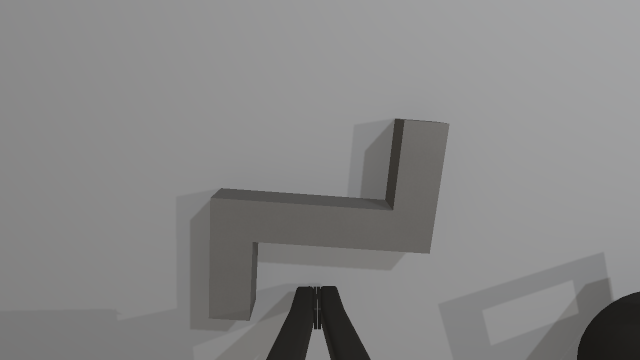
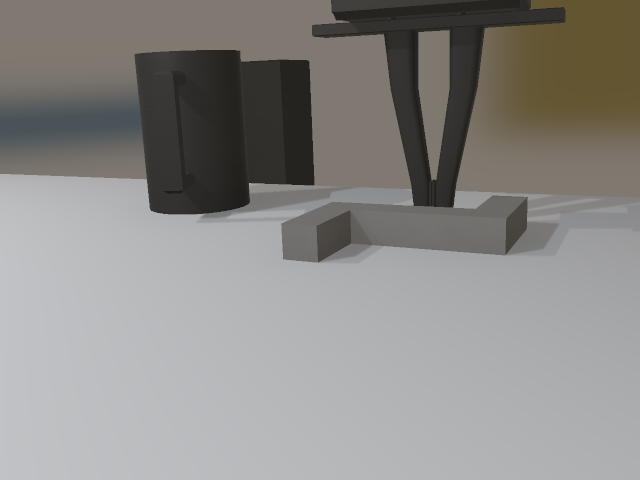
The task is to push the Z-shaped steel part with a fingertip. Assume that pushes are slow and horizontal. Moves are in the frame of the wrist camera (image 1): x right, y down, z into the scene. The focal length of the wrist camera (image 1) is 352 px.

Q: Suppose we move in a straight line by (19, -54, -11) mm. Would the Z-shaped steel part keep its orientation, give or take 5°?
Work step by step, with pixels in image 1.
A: The push goes from (316, 295) to (358, 183).
In image 1, it goes mostly up.
The center of mass is at (322, 219).
The push's line passes right of the center of mass.
Pushing up, right of the center of mass, turns it counterclockwise.
Answer: No.
